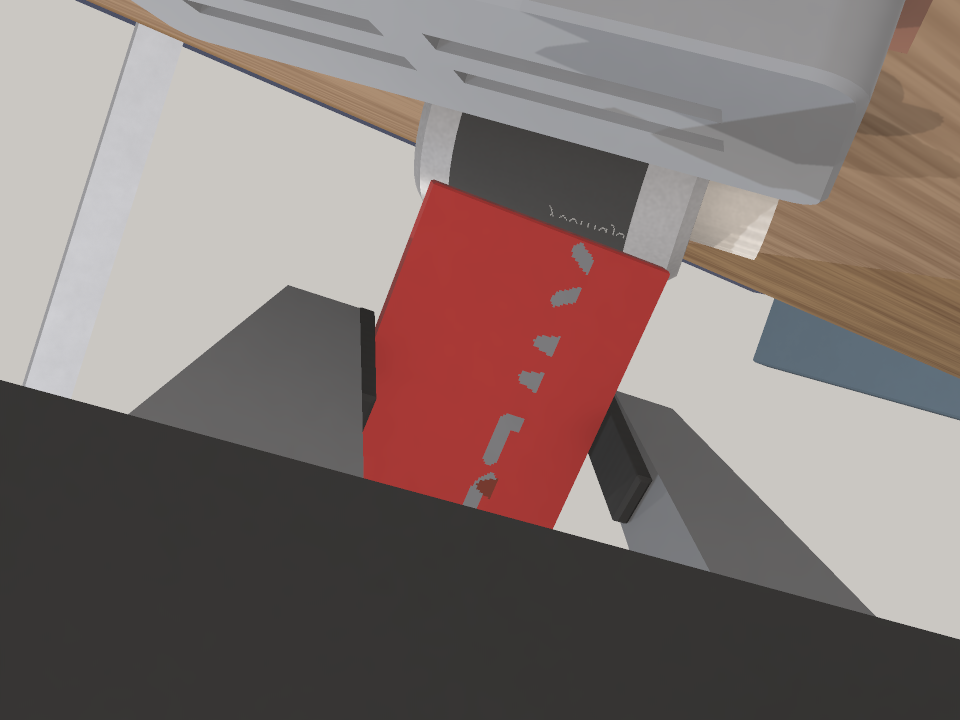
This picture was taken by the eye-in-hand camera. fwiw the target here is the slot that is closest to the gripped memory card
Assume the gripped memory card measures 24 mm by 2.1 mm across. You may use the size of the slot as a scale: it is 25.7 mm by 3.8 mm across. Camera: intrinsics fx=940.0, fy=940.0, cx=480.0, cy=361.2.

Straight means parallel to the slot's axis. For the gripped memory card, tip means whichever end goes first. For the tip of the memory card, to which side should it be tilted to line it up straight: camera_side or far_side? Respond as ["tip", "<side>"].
["tip", "far_side"]
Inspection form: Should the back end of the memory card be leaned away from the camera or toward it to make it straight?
The back end should be leaned 12° toward the camera.
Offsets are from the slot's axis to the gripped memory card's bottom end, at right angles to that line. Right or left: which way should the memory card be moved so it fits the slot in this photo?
left
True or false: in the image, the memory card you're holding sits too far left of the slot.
False
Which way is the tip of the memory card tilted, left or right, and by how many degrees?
Right, 4 degrees
